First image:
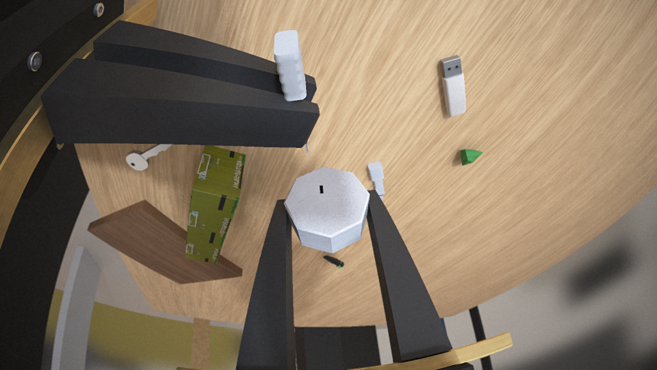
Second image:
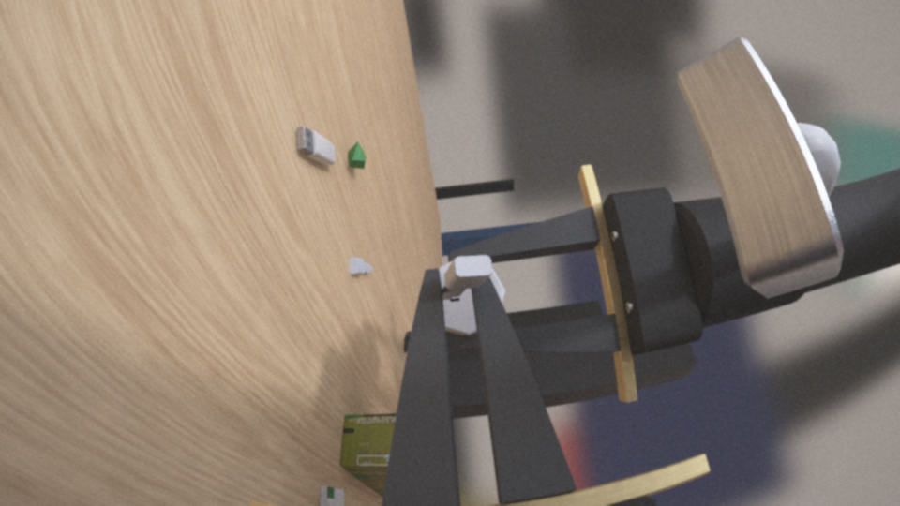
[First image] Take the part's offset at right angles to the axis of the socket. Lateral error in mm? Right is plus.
-3 mm

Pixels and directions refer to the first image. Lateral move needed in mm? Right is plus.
3 mm

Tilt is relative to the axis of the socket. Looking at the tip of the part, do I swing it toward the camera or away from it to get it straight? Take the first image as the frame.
Toward

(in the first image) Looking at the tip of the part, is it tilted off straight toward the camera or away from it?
Away

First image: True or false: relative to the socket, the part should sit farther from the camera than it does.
False

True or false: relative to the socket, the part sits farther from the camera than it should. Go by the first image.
True

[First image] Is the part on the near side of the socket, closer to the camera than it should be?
No
